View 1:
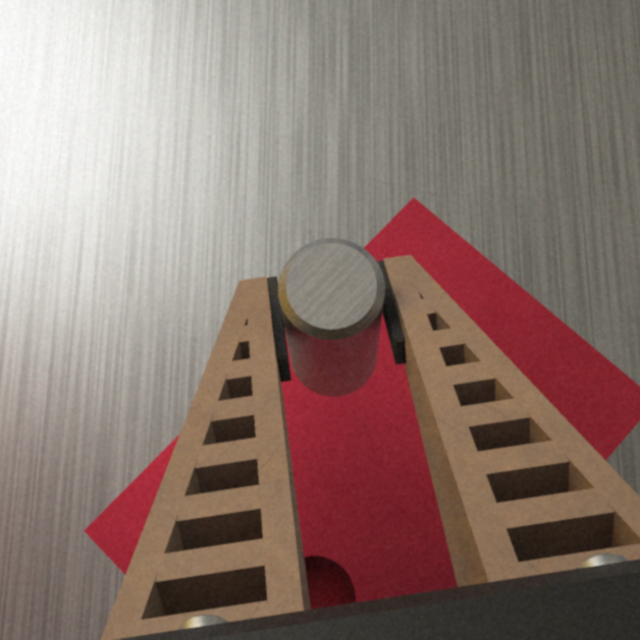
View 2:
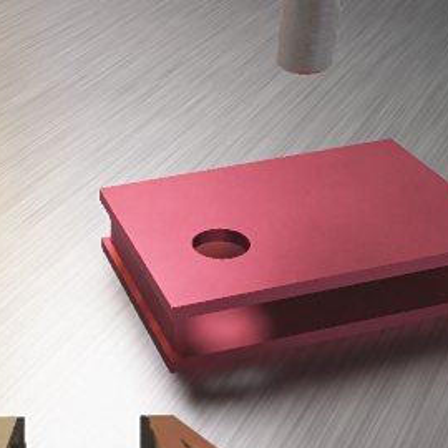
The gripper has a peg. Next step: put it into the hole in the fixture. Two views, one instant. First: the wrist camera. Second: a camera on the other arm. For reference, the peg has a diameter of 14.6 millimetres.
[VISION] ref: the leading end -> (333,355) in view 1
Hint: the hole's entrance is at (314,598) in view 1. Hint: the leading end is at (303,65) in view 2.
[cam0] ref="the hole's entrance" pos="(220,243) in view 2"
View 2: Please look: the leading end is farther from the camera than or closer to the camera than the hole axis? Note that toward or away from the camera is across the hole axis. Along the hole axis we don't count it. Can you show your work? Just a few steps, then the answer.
Leading end at (303,65), hole at (220,243)
Gap along the axis ≈ 34.4 mm
Pushed straight in, it lands at (288,185)
Its miss has a component of 61.6 px farther from the camera
Scale that way ≈ 1.79 px/mm
Offset = 61.6 / 1.79 = 34.4 mm
Answer: Farther

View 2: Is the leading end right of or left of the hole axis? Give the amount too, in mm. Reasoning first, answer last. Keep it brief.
Leading end at (303,65), hole at (220,243)
Gap along the axis ≈ 34.4 mm
Pushed straight in, it lands at (288,185)
Its miss has a component of 61.6 px right
Scale that way ≈ 3.66 px/mm
Offset = 61.6 / 3.66 = 16.8 mm
Answer: 16.8 mm right

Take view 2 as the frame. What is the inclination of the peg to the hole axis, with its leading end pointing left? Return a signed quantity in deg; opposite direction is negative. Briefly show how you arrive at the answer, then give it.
Leading end at (303,65)
10 mm back along its center line: (308,26)
If it were straight, that would be at (308,26)
The difference has a component of 0.0 px left
At about 4.01 px/mm, that's 0.0 / 4.01 = 0.0 mm
Its back end leans asin(0.0 / 10) = 0° that way
Answer: 0
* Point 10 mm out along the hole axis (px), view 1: (313,596)
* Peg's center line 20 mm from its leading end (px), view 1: (332,323)
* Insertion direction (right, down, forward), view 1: [0.04, 0.34, 0.94]
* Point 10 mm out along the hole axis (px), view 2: (223,209)
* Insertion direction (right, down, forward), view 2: [0.04, 0.75, 0.67]
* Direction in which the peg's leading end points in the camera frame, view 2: [0.04, 0.75, 0.67]
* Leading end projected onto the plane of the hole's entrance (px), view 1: (335,398)

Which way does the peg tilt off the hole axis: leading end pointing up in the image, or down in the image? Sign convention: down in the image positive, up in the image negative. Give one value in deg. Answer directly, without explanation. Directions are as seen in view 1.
0

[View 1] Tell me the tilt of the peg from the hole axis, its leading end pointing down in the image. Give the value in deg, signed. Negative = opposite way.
0
